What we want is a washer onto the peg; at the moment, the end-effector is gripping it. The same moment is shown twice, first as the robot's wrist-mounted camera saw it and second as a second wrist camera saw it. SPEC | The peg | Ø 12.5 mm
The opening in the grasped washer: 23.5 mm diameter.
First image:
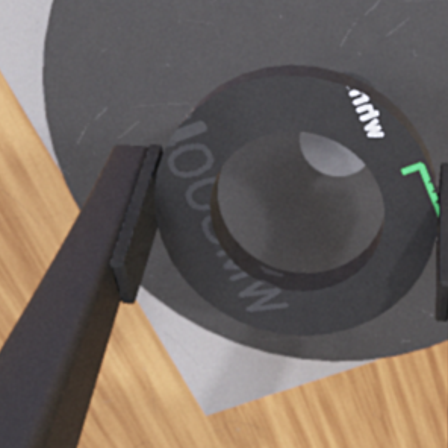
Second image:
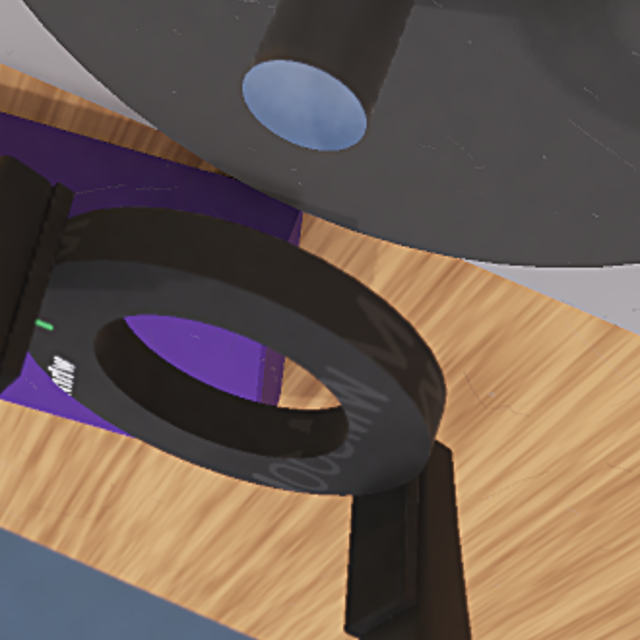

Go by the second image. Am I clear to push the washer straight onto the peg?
Yes. It's lined up and straight, so guide it straight on.
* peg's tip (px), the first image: (337, 141)
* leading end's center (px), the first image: (302, 198)
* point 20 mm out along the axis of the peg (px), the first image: (326, 186)
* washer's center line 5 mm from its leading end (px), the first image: (298, 213)
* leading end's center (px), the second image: (242, 340)
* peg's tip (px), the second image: (304, 107)
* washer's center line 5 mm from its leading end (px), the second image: (223, 387)
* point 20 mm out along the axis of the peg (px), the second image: (234, 277)
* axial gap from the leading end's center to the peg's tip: 24.9 mm
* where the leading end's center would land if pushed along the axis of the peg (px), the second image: (327, 125)
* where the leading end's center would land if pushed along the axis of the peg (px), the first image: (319, 140)
